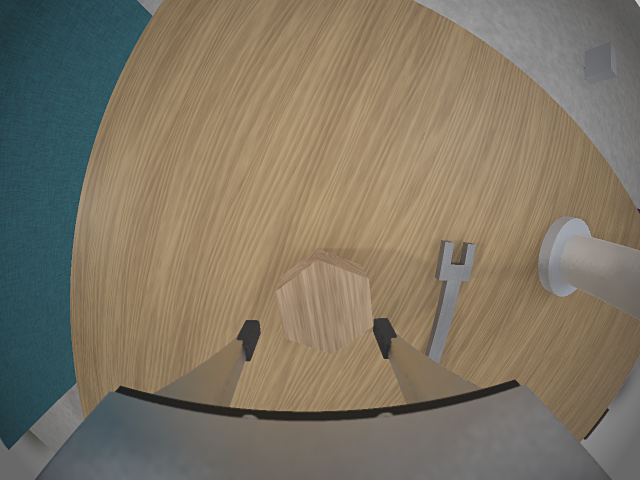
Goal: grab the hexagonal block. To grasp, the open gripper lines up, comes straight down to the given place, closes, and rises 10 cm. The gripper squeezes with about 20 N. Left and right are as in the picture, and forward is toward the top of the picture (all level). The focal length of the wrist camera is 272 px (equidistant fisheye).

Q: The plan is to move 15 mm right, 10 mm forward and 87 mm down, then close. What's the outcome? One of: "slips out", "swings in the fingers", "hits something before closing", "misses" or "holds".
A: hits something before closing

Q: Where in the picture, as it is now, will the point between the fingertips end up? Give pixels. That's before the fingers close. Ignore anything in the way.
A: (335, 262)
